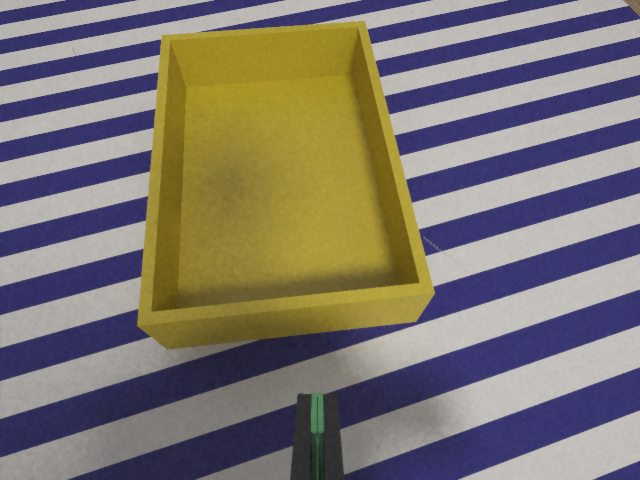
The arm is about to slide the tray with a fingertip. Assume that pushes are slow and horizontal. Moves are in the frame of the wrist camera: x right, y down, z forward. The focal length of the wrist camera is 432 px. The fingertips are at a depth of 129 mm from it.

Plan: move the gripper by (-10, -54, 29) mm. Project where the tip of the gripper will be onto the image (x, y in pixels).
(291, 237)

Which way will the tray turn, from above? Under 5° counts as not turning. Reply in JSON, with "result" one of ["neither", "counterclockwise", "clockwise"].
{"result": "neither"}

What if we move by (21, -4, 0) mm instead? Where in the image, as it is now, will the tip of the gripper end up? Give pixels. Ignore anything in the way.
(388, 407)

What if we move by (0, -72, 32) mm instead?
(317, 191)

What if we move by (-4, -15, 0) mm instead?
(304, 368)

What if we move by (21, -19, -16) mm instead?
(396, 374)
